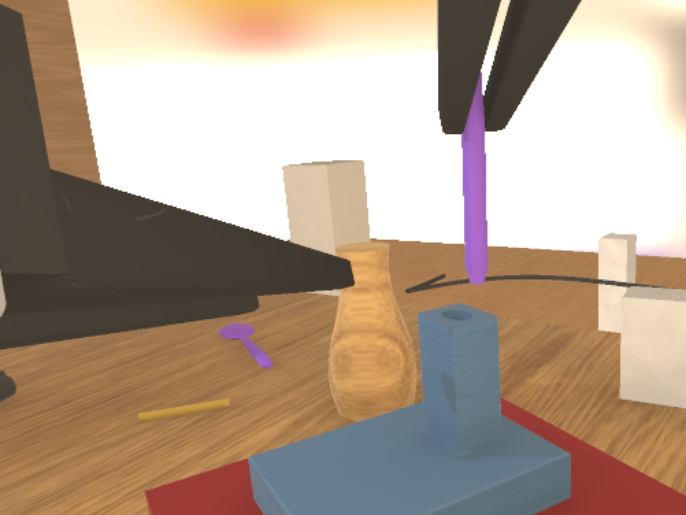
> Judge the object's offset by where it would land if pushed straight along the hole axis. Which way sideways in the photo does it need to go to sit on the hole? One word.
left

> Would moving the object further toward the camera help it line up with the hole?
No

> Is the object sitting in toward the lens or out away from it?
in

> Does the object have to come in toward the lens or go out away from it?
out
